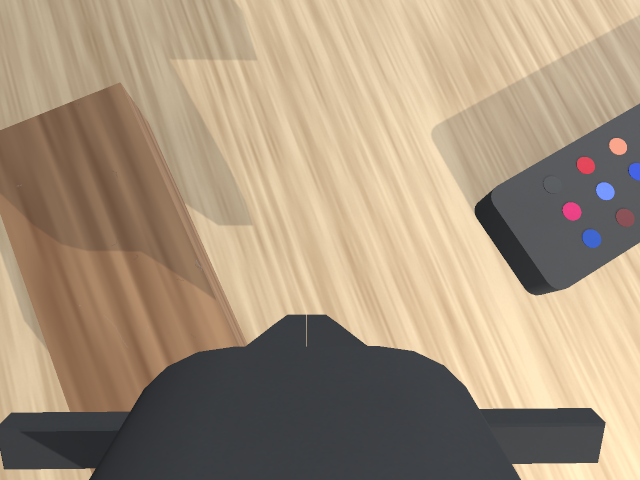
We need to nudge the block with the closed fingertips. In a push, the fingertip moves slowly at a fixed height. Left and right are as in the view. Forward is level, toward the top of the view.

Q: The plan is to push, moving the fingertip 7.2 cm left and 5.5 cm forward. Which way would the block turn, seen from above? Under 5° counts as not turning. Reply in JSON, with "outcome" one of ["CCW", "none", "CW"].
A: {"outcome": "CCW"}

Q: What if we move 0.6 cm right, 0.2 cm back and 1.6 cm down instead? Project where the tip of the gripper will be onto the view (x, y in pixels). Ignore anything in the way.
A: (323, 329)
